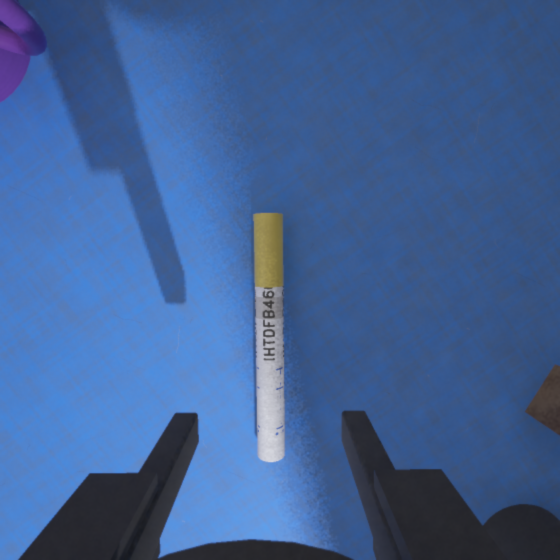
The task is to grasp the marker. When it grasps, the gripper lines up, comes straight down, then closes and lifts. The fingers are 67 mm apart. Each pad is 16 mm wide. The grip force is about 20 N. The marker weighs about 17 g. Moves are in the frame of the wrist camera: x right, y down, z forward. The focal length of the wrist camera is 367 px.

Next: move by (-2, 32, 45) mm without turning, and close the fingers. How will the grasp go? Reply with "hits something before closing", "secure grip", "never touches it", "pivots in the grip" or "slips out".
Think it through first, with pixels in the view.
Open fingertips: (212, 450) and (325, 449)
Their height above the table: 7 mm
Way in: clear.
The fingers overlap it by 10 mm from their tips.
Width at the pads: 15 mm
Once gripped, the pads press on it about 5° from head-on.
Weight: about 17 g
Center of mass: (269, 337), 67 mm horizontally from the middle of where it's gripped
The pads can hold that.
Answer: secure grip
